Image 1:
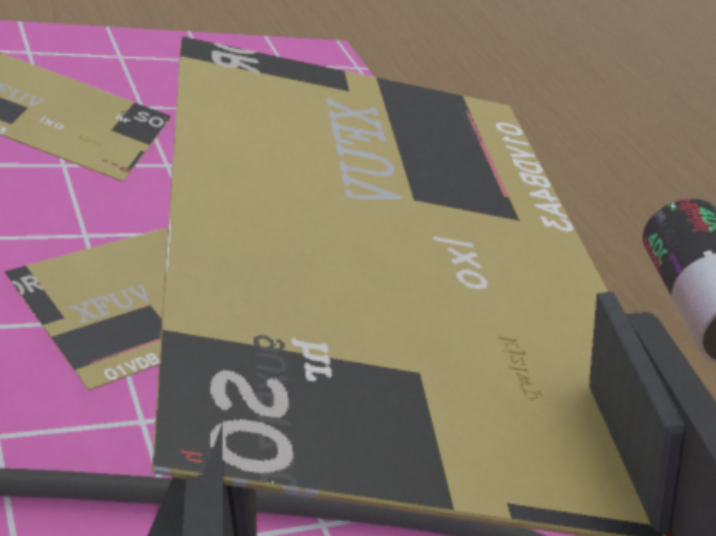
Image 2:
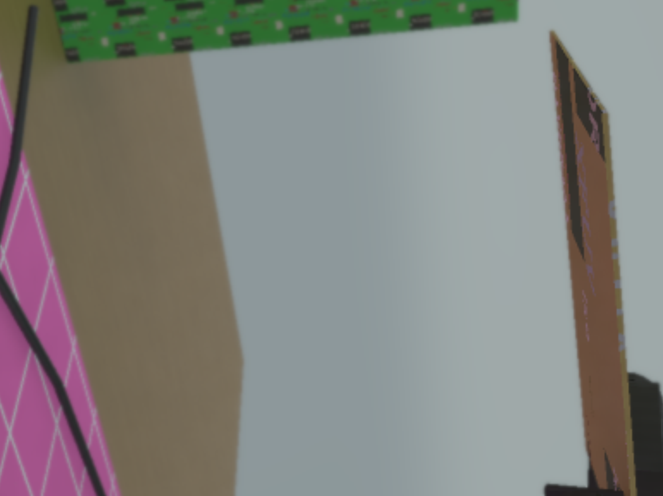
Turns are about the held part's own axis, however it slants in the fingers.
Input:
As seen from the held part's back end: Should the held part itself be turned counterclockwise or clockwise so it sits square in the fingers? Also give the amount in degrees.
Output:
19° counterclockwise
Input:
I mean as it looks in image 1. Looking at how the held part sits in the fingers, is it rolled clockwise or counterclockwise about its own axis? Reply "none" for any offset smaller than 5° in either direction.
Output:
clockwise
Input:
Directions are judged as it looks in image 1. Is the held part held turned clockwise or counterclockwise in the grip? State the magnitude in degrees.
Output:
19° clockwise
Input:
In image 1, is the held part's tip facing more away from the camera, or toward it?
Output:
away
